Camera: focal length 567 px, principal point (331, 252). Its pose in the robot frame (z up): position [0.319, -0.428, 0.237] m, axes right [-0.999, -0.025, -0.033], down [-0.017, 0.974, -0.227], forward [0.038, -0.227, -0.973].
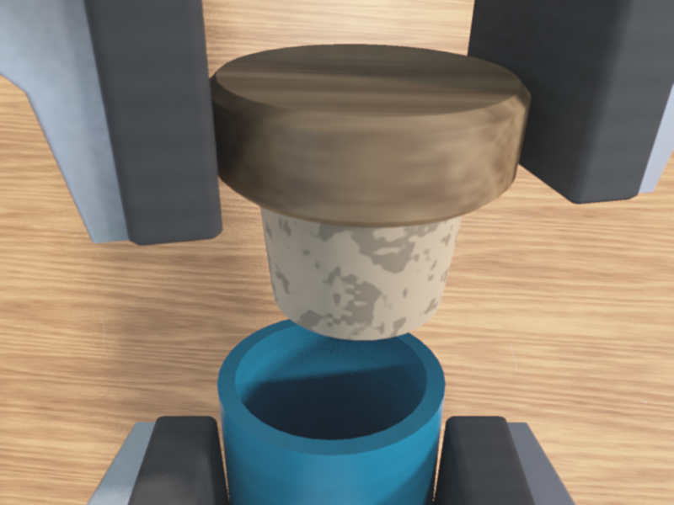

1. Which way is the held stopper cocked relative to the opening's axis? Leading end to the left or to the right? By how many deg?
Left, 1°

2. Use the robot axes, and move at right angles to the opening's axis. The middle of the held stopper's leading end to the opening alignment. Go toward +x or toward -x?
+x
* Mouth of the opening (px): (331, 371)
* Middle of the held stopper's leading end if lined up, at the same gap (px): (331, 302)

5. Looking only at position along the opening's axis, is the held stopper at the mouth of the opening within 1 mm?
No

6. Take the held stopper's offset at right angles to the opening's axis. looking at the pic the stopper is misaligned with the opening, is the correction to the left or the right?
to the left

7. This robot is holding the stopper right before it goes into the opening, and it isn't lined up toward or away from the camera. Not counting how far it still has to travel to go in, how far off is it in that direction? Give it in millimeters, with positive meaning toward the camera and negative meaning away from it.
-3.9 mm

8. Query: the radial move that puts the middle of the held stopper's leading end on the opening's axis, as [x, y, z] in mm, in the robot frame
[2.8, 2.4, 3.1]
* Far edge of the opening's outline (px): (333, 321)
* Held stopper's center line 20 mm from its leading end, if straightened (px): (360, 112)
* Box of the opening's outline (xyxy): [235, 321, 427, 439]

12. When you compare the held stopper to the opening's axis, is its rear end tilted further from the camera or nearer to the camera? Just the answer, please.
Nearer

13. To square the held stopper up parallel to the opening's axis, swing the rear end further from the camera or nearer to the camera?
Further
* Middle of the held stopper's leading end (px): (356, 286)

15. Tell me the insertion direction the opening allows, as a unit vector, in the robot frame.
[0.00, 0.79, -0.61]
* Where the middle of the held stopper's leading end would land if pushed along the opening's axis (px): (355, 353)
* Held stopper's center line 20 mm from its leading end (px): (364, 117)
